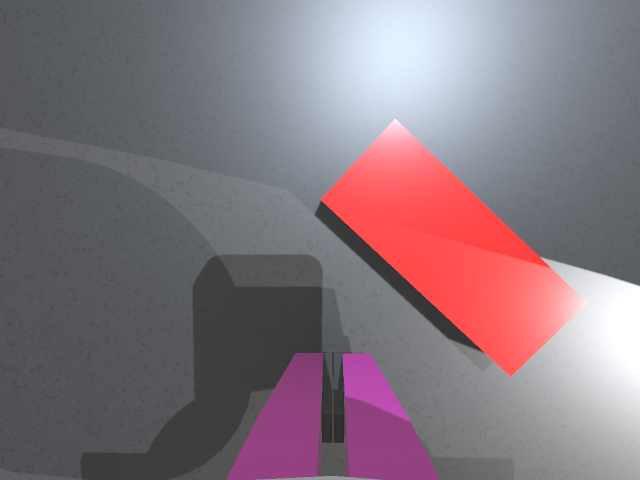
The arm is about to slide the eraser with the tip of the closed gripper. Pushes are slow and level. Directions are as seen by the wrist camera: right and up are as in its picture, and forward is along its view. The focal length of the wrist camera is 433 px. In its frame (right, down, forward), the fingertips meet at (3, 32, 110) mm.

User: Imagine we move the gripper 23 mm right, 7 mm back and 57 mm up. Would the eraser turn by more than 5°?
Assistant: Yes

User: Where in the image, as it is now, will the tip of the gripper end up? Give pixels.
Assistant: (431, 134)

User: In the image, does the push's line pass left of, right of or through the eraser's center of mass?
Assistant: Left of it

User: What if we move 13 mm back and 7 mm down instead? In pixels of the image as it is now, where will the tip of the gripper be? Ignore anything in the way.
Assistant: (334, 415)
